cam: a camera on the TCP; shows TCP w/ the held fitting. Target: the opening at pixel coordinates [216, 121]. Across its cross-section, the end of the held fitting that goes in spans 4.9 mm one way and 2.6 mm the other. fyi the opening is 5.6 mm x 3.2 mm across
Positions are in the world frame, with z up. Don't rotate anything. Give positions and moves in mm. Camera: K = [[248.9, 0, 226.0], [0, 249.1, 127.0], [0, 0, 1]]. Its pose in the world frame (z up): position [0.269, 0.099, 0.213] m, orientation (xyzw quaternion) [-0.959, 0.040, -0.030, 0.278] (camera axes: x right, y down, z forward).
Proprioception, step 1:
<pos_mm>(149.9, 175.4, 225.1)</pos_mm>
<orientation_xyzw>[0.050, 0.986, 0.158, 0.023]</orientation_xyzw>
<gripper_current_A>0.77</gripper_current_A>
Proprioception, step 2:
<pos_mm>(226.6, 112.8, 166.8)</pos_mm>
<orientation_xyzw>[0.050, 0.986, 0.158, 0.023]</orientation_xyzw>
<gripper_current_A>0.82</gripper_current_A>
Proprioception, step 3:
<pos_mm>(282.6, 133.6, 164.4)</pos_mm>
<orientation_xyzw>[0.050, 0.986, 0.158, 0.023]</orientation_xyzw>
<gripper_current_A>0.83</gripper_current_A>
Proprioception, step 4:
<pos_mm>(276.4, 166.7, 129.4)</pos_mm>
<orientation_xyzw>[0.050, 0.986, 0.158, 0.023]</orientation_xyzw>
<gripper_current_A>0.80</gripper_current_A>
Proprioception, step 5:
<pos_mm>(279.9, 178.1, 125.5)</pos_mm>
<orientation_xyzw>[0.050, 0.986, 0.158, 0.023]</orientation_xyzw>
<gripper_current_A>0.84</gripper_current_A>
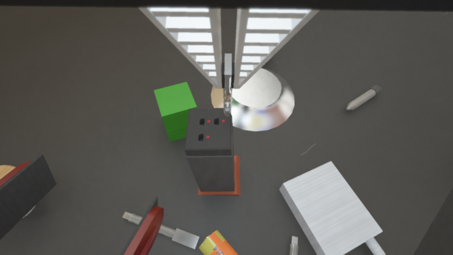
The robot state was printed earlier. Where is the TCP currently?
(279.9, 178.1, 125.5)
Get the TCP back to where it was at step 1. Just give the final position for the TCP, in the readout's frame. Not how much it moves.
(149.9, 175.4, 225.1)
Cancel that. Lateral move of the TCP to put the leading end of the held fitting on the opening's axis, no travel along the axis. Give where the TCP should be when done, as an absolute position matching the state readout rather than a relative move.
(272.4, 174.6, 124.9)
